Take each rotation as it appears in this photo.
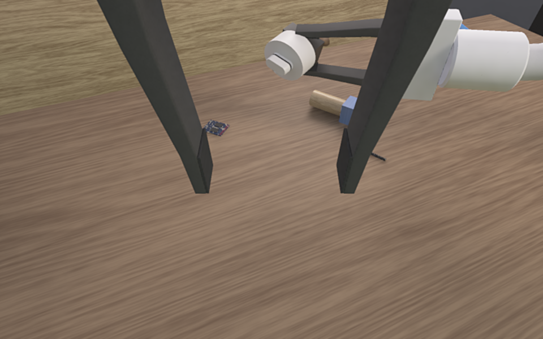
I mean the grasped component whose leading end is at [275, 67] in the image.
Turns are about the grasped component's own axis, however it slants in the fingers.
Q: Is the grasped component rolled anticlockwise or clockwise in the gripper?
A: Clockwise
